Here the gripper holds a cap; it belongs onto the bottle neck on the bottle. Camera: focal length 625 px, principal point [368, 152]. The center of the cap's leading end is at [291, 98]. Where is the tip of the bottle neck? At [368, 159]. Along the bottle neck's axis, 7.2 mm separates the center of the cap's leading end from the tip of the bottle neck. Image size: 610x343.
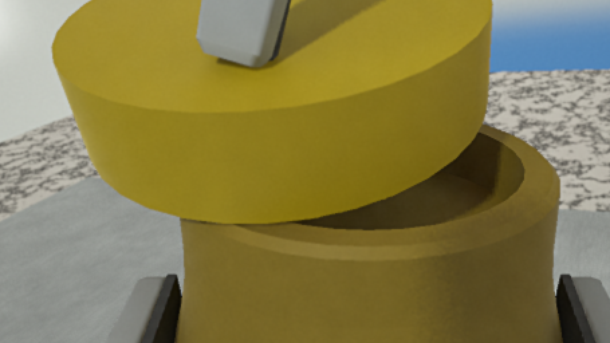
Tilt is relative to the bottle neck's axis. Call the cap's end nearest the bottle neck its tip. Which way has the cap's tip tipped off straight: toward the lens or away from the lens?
Away from the lens, by 14°.
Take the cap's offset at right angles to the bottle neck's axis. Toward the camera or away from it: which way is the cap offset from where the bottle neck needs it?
Away
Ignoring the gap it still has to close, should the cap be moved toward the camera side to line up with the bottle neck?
Yes
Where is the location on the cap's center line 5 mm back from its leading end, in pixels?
[286, 67]
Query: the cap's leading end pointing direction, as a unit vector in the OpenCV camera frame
[0.06, 0.82, 0.56]
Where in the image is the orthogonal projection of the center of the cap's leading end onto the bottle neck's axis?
[368, 111]
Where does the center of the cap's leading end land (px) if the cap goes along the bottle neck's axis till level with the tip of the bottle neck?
[293, 143]
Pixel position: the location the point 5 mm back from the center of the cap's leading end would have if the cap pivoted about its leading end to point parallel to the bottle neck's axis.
[289, 64]
